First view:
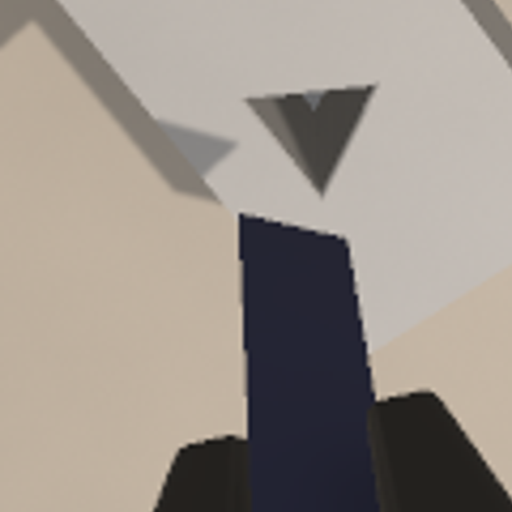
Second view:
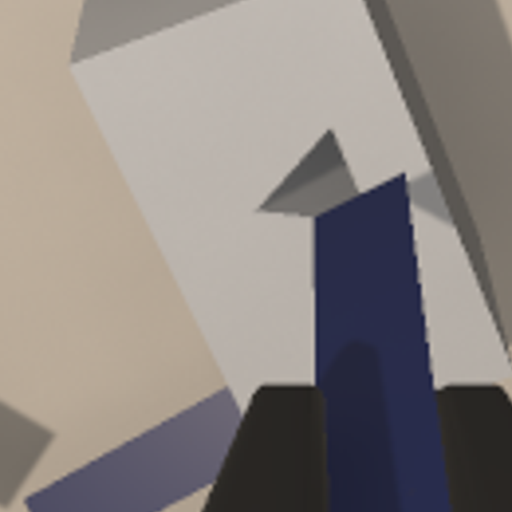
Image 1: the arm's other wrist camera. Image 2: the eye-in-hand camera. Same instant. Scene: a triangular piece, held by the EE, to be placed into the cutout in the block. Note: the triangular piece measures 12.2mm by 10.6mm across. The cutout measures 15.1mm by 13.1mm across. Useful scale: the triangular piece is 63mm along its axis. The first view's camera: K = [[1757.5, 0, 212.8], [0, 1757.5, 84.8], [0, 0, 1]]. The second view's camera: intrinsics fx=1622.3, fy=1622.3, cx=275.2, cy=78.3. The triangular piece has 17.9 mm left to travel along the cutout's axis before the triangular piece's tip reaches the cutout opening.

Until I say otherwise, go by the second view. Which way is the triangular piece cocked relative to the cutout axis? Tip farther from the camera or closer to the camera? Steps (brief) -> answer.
If it were straight, the triangular piece would be seen about 30° from end-on
It's seen about 29° from end-on
Its rear end leans 30 - 29 = 1° closer to the camera, so its tip points farther from the camera
Answer: farther

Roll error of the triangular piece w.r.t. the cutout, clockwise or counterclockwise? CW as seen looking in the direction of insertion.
clockwise

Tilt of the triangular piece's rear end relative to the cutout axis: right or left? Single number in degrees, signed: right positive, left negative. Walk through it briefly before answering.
Tip at (373, 217)
50 mm back along its center line: (397, 487)
If it were straight, that would be at (414, 499)
The difference has a component of 15.6 px left
At about 11.3 px/mm, that's 15.6 / 11.3 = 1.4 mm
Its rear end leans asin(1.4 / 50) = 2° that way, so its tip points right
Answer: -2

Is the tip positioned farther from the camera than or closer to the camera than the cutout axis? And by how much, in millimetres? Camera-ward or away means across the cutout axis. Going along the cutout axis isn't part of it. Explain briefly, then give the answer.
The second view: tip at (373, 217), cutout at (320, 189)
The first view: tip at (283, 252), cutout at (313, 128)
Let g be the gap along the axis, d the offset away from the second view's camera, and s the offset to the right in the second view
s ≈ 6.0 mm
In the second view it looks 3.7 mm out along the axis: 0.49 g + 0.87 d - 0.03 s = 3.7
In the first view it looks 13.2 mm out along the axis: 0.37 g - 0.89 d + 0.28 s = 13.2
Solving: g = 17.8 mm, d = -5.6 mm
Answer: closer, 5.6 mm

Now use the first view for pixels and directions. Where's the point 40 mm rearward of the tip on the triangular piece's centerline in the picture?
(304, 459)

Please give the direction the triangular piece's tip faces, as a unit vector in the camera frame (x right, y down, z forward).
[-0.01, -0.36, 0.93]

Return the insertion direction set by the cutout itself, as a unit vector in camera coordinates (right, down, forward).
[0.03, -0.35, 0.94]

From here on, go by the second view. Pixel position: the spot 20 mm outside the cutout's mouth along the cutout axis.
(328, 272)

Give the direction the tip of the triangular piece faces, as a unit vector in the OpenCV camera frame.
[0.01, -0.40, 0.92]

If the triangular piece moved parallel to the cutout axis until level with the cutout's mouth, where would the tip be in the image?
(363, 146)

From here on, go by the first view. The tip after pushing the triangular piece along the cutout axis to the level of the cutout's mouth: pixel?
(282, 186)

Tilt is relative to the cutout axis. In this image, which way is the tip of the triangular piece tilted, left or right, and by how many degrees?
Left, 2 degrees

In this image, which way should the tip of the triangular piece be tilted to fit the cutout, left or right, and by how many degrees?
Right, 2 degrees
